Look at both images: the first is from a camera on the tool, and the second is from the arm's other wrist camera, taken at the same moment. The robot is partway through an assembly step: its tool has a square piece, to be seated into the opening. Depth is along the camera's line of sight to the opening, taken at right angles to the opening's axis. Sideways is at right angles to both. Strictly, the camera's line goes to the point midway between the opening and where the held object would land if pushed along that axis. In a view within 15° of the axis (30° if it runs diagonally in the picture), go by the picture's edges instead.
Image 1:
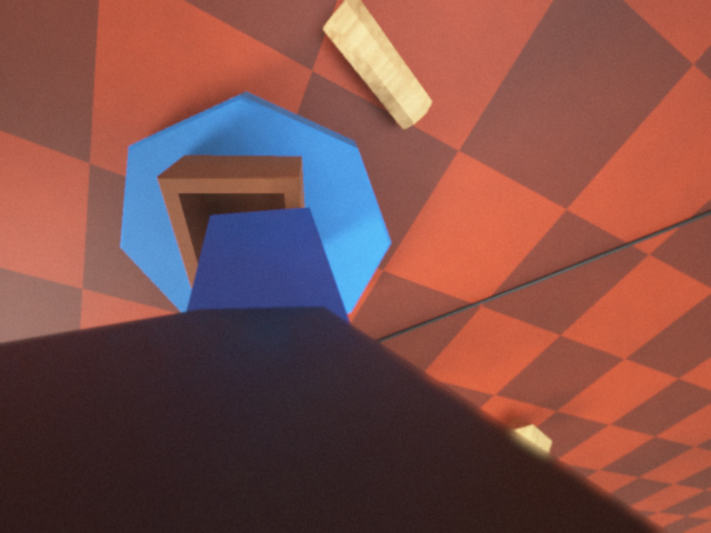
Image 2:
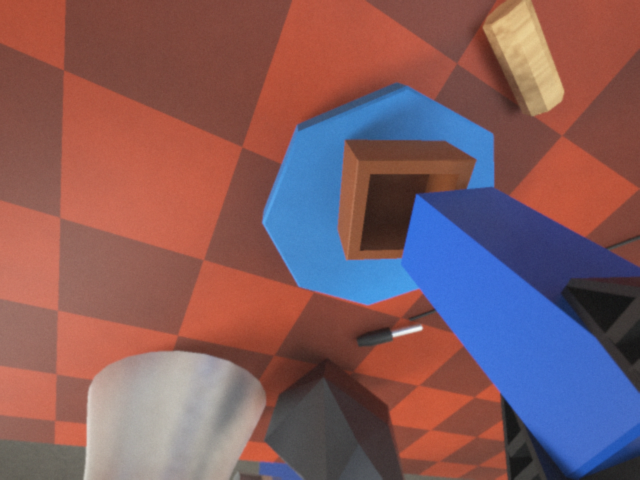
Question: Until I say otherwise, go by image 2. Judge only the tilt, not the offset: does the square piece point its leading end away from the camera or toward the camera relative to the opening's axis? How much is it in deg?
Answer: 6° toward
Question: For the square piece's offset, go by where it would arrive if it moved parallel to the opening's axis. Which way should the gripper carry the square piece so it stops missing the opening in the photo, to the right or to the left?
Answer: It should carry it to the left.
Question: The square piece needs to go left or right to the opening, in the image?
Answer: Left
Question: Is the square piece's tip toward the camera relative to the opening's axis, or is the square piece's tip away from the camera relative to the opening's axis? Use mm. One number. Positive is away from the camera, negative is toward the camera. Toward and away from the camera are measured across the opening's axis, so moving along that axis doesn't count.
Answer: 5.8
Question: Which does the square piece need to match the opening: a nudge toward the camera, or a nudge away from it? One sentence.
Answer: It needs a nudge toward the camera.
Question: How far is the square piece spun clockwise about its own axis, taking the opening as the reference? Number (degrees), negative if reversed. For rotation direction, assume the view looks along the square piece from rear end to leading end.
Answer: -1
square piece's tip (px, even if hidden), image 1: (267, 250)
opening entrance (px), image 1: (240, 238)
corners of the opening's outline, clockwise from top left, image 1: (177, 193), (284, 193), (291, 276), (201, 278)
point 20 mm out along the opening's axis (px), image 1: (223, 280)
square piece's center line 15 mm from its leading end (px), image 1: (270, 283)
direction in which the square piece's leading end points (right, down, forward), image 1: [-0.25, -0.55, 0.80]
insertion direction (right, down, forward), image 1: [-0.09, -0.56, 0.82]
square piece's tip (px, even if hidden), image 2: (442, 225)
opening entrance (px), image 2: (406, 214)
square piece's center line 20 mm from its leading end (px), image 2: (491, 267)
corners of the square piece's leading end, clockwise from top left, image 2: (417, 195), (486, 188), (463, 251), (402, 260)
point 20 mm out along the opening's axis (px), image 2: (432, 252)
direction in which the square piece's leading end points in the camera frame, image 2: [-0.25, -0.55, 0.80]
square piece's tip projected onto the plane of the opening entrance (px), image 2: (432, 214)
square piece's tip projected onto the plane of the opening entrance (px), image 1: (270, 237)
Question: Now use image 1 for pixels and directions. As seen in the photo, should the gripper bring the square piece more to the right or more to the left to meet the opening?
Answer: It should bring it more to the left.
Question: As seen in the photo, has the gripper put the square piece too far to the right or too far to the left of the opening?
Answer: It has put it too far to the right.
